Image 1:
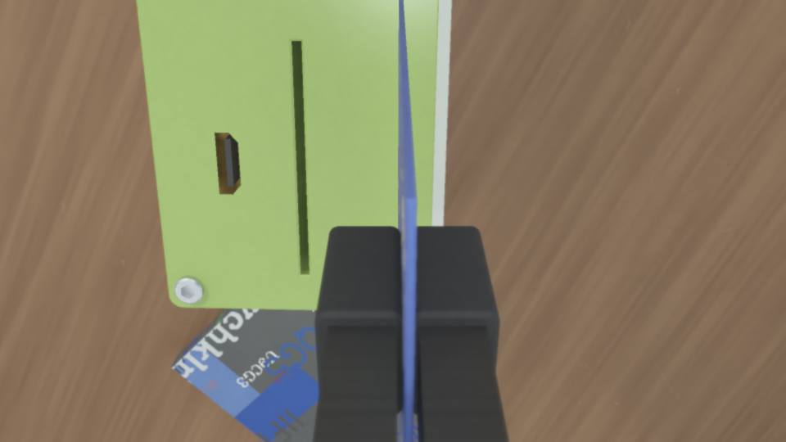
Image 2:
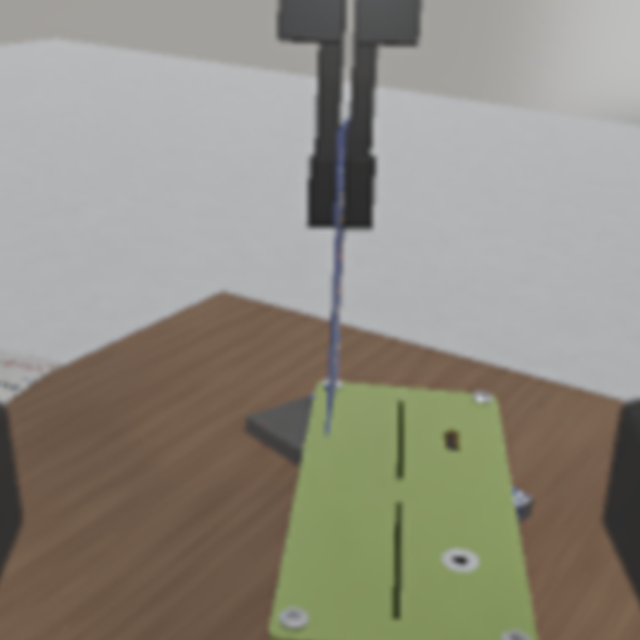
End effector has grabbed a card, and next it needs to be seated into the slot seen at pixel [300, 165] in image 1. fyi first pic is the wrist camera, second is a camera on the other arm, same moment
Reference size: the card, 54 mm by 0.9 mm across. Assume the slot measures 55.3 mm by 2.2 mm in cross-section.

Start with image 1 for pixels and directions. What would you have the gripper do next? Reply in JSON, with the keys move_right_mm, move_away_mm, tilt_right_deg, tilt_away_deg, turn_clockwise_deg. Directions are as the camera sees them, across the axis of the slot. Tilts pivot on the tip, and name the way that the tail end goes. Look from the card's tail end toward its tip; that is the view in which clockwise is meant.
{"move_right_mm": -18.5, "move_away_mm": 17.2, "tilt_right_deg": -3, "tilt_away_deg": -6, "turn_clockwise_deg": 1}
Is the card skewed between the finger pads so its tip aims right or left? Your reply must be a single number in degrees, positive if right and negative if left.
0
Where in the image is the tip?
(400, 135)
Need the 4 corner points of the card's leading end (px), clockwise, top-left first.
(398, 6), (403, 6), (401, 245), (397, 245)
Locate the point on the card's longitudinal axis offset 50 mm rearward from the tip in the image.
(403, 261)
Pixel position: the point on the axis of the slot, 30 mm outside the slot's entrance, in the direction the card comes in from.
(278, 210)
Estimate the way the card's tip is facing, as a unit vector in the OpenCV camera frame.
[0.00, -0.46, 0.89]
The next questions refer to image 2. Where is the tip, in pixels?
(331, 405)
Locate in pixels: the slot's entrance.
(400, 435)
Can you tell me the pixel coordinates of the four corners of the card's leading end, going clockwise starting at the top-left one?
(334, 379), (337, 379), (328, 435), (325, 435)
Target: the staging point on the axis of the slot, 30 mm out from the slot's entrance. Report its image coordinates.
(409, 351)
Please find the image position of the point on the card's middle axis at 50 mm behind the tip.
(339, 246)
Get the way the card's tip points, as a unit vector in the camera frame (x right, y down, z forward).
[-0.03, 0.94, 0.33]
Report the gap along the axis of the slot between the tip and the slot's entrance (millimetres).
14.4 mm
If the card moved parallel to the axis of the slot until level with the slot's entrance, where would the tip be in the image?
(329, 445)
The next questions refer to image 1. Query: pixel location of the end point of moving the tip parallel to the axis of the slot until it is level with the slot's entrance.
(401, 119)
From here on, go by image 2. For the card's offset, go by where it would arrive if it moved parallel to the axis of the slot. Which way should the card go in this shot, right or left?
It should go right.
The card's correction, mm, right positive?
22.7 mm
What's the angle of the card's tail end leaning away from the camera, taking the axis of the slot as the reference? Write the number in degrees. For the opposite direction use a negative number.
7
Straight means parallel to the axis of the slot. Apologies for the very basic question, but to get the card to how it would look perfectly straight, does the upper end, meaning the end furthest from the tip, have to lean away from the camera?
No
